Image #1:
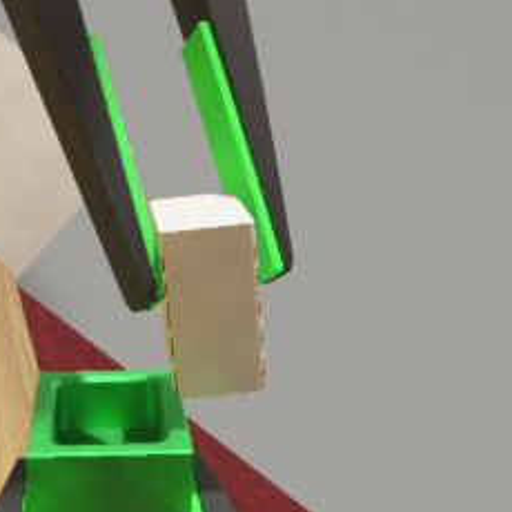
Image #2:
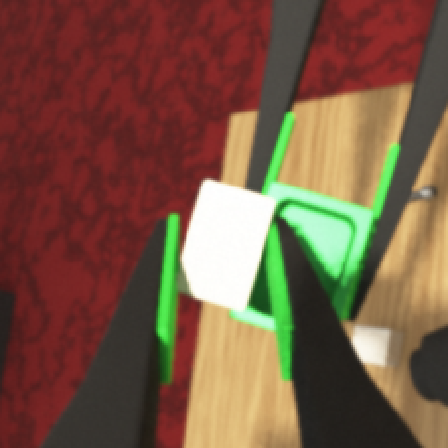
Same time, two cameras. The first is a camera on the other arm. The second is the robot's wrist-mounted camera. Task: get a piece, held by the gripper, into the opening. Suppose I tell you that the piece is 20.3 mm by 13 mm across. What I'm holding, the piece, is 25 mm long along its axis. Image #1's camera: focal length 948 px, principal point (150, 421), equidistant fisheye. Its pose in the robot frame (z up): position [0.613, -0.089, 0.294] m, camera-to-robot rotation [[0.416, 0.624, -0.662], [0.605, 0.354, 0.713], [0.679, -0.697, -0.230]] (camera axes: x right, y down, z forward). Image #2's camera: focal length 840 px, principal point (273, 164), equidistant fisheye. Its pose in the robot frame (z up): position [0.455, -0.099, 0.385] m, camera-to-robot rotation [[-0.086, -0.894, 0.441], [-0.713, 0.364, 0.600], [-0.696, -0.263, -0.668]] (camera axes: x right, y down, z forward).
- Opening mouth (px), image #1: (108, 407)
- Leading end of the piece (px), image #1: (213, 369)
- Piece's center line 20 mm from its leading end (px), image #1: (201, 242)
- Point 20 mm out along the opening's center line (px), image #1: (105, 280)
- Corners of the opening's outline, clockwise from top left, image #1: (56, 378), (158, 376), (168, 440), (49, 443)
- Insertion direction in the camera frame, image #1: [0.00, 0.91, 0.42]
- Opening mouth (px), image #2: (302, 263)
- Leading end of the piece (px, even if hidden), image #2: (223, 249)
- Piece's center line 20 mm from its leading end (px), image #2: (224, 246)
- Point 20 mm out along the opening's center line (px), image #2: (301, 259)
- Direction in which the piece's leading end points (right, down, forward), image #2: [-0.06, 0.13, 0.99]
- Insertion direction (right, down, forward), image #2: [0.04, 0.16, 0.99]
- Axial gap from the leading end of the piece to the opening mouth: 0.0051 m
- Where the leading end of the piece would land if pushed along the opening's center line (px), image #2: (225, 251)
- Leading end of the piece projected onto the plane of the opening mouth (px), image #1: (212, 399)
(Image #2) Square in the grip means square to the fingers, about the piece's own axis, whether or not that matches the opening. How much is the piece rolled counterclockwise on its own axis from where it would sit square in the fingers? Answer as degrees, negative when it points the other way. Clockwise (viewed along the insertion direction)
-18
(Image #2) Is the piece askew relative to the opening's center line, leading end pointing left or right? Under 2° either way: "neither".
Left
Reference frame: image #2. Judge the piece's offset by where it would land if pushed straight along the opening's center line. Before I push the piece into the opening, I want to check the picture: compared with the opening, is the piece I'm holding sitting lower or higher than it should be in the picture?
higher
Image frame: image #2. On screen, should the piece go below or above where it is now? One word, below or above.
below
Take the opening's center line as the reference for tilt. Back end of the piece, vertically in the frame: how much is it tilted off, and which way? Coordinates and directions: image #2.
2°, down
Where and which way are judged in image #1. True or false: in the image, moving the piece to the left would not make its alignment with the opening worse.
True
